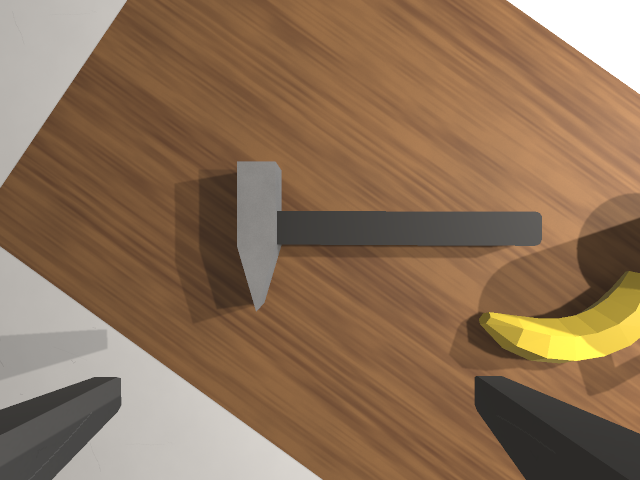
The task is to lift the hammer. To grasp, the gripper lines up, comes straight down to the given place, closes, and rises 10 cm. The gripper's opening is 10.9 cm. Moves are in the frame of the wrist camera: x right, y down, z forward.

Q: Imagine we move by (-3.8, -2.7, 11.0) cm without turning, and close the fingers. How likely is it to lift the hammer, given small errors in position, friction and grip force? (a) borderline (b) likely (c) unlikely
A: c

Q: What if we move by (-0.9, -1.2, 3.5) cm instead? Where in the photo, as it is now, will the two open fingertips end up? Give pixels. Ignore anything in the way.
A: (155, 321) and (407, 319)

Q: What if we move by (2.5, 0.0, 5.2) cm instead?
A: (245, 335) and (467, 334)

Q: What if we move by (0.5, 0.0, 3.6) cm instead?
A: (188, 347) and (439, 346)

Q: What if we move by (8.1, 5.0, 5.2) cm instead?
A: (358, 435) and (582, 435)

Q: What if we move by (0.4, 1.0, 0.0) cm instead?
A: (135, 423) and (489, 423)

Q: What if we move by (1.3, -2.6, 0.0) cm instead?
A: (162, 307) and (516, 304)

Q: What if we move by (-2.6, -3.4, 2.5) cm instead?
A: (98, 273) and (372, 270)

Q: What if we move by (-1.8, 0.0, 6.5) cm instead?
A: (171, 327) and (373, 325)
